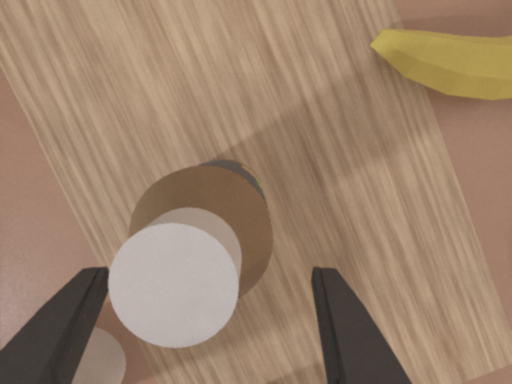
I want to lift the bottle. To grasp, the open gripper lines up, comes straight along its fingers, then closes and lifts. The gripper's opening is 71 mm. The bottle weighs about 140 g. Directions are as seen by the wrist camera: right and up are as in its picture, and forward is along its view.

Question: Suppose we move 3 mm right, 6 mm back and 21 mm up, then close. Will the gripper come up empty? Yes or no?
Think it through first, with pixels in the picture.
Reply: Open fingertips: (112, 214) and (324, 215)
Their height above the table: 89 mm
Way in: clear.
The fingers overlap it by 48 mm from their tips.
Width at the pads: 46 mm
Once gripped, the pads press on it about 5° from head-on.
Weight: about 140 g
Center of mass: (213, 218)
The pads can hold that.
Answer: No

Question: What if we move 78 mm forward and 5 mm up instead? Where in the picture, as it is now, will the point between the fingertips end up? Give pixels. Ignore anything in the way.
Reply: (228, 233)

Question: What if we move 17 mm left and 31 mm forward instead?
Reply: (181, 256)

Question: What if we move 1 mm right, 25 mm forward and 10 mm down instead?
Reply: (220, 283)

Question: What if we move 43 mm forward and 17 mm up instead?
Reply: (222, 216)
